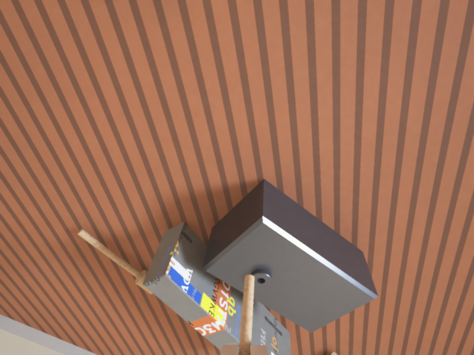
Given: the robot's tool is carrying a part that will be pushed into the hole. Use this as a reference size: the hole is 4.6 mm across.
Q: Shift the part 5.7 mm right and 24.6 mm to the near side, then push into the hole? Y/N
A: No. That move goes the wrong way. Swing the part's rear end 6° to the near side, pivoting on its tip. Shift the part 5.7 mm right and 24.6 mm to the far side. Then slide it straight in.

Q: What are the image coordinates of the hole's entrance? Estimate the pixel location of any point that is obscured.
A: (261, 280)

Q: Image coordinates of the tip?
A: (249, 277)

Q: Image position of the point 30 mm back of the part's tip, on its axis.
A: (244, 349)

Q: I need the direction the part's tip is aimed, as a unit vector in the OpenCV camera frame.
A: [0.08, -0.61, 0.79]

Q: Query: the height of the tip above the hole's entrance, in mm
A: 18.2 mm

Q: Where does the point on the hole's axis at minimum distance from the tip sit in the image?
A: (260, 311)

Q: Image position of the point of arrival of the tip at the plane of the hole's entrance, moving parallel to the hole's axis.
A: (251, 247)

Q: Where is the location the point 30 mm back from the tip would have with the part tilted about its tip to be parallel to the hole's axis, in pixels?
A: (244, 344)
